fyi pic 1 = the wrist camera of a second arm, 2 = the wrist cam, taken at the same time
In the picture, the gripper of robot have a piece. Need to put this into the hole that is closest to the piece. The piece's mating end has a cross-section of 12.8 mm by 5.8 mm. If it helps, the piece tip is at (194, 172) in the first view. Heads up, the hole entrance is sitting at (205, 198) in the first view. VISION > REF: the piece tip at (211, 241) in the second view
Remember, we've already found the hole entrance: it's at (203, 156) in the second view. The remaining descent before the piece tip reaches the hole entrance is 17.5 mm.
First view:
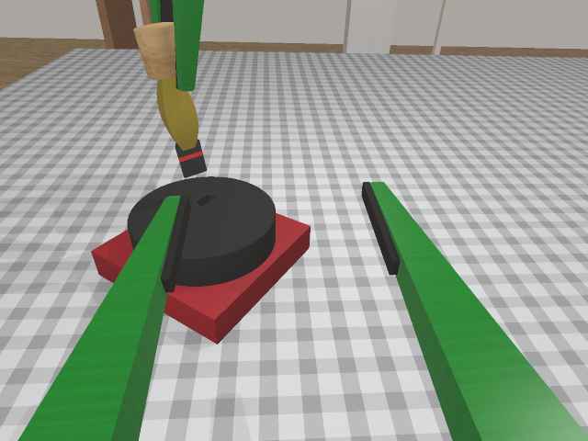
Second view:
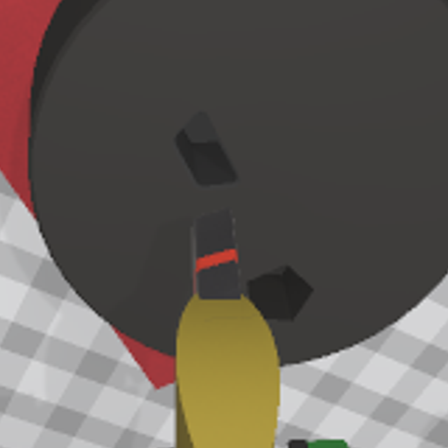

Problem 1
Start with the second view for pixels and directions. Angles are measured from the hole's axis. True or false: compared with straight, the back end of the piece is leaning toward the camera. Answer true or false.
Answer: false
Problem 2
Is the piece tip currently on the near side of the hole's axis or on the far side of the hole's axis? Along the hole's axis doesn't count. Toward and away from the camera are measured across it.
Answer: far side
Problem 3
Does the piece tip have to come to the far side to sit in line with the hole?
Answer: no
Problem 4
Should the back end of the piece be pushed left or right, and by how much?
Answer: Right, 3.2°
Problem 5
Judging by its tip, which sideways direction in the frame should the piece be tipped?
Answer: Left
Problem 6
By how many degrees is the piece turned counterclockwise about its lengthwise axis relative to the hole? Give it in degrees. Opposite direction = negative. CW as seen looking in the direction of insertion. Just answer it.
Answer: -28.0
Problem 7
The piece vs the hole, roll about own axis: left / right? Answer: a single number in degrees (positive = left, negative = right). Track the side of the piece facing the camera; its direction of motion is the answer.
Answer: -28.0
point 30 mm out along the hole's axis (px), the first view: (199, 149)
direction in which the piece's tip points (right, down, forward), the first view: [0.09, 0.80, 0.59]
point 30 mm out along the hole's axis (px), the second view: (223, 263)
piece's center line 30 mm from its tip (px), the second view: (223, 385)
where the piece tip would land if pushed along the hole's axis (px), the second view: (200, 181)
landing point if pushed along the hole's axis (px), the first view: (197, 200)
